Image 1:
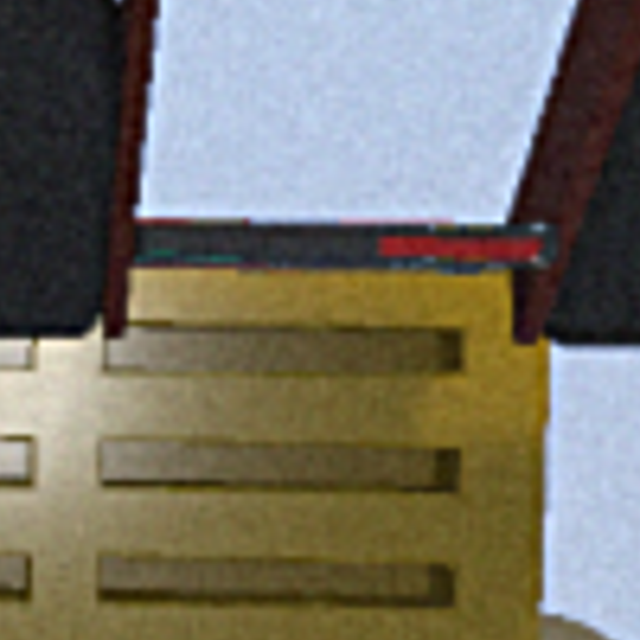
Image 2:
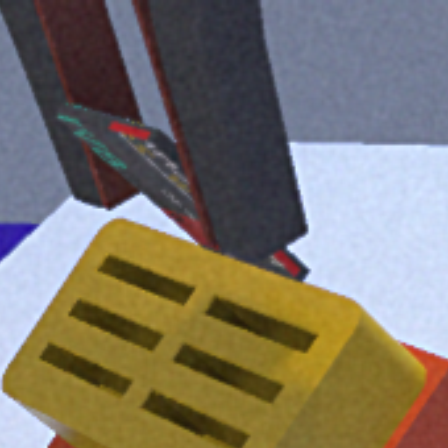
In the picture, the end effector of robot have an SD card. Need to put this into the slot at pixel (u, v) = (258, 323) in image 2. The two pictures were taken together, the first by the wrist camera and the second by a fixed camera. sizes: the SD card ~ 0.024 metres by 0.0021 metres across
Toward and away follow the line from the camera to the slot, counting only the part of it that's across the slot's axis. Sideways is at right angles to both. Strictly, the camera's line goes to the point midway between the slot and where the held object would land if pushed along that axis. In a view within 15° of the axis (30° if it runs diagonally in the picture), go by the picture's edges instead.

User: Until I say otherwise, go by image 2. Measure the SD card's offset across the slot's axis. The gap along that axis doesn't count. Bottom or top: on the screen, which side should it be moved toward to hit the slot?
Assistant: bottom
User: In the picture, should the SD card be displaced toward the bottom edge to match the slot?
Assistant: Yes
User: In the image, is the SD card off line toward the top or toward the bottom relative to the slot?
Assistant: Toward the top
